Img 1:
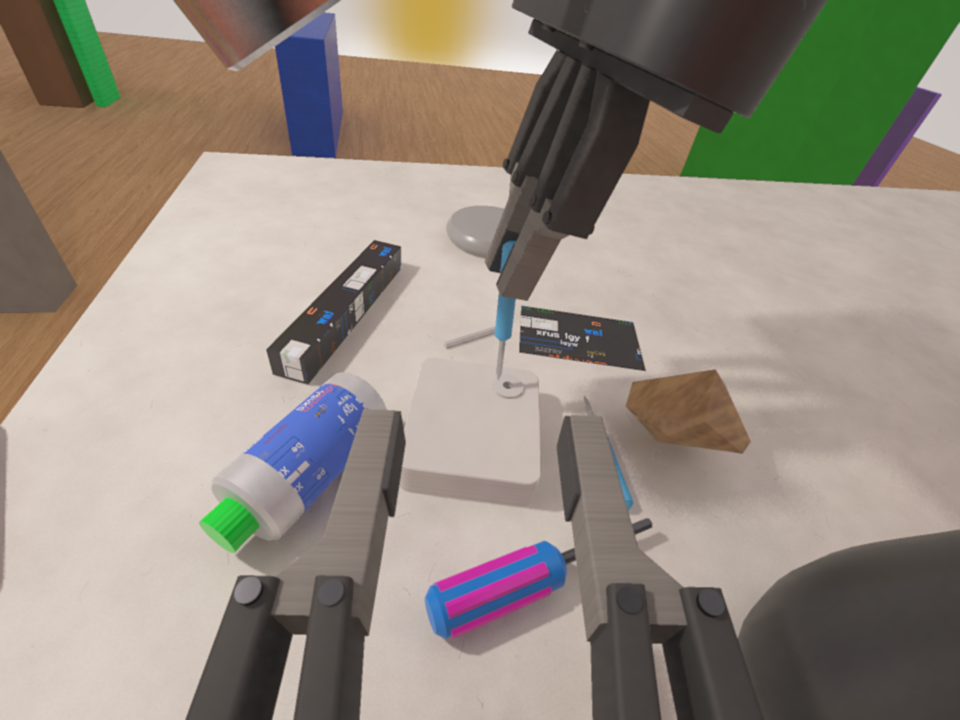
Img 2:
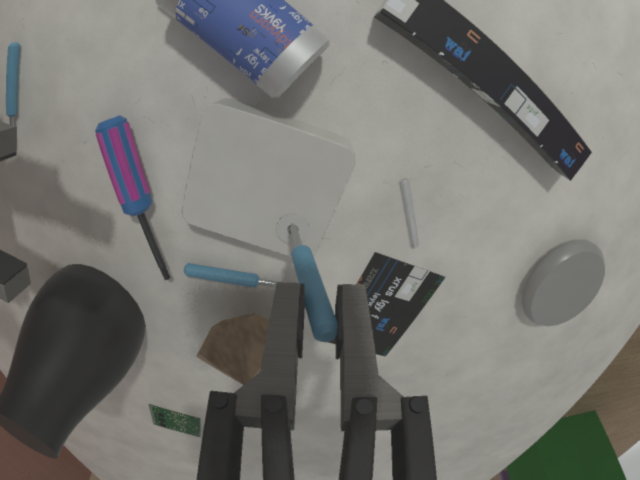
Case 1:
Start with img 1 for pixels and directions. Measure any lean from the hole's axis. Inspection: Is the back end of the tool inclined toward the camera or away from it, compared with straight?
The back end is inclined 12° away from the camera.
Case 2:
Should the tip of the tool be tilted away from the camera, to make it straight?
Yes
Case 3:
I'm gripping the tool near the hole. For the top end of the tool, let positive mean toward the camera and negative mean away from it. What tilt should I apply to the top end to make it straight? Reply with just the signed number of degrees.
12
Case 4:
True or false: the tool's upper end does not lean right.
true
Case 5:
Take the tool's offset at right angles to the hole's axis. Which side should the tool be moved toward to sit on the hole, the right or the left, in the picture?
right
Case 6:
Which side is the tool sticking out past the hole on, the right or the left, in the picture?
left
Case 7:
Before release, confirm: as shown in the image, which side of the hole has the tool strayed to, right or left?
Left
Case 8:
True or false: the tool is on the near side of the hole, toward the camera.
True
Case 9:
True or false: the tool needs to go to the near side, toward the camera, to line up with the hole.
False
